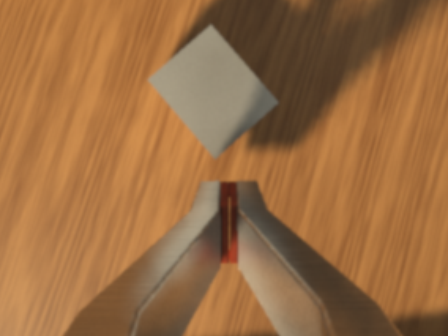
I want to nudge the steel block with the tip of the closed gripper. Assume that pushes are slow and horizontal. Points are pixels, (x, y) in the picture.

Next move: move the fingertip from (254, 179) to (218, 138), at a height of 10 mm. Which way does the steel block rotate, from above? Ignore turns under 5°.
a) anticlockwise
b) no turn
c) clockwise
c
